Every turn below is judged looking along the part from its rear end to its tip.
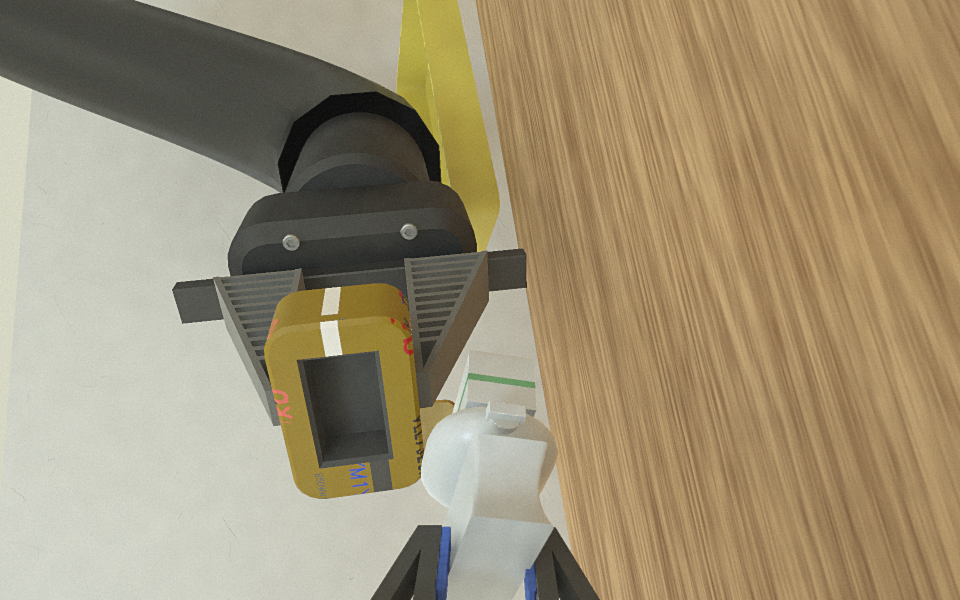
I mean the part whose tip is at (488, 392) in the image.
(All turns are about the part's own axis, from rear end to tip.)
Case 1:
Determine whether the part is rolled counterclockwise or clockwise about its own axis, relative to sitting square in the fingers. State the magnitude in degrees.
clockwise, 11 degrees
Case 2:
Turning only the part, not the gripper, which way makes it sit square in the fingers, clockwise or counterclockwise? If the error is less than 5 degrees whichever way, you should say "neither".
counterclockwise
